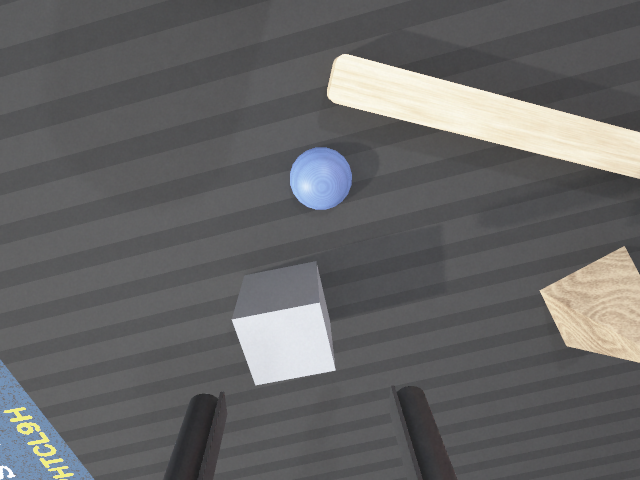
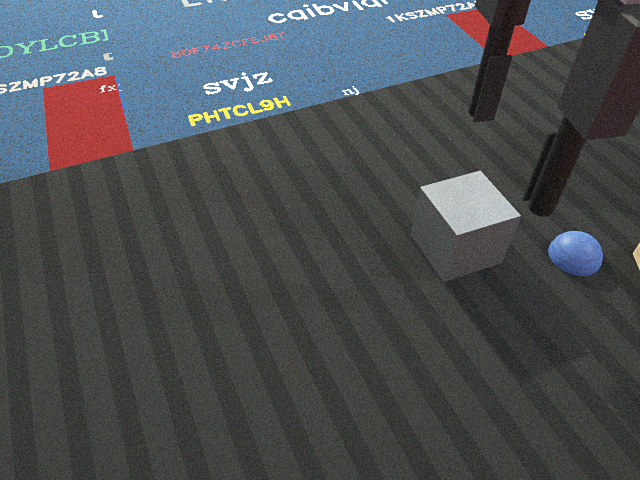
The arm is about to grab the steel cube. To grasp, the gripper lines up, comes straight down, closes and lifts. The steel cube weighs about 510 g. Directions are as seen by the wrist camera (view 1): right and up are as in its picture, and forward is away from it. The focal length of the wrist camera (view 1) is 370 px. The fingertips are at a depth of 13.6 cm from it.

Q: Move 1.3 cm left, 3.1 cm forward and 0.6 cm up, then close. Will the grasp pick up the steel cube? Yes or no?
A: No

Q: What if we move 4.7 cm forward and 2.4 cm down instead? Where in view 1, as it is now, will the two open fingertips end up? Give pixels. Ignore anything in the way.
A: [250, 409] and [371, 404]

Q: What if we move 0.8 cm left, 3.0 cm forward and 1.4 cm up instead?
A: [225, 340] and [359, 336]
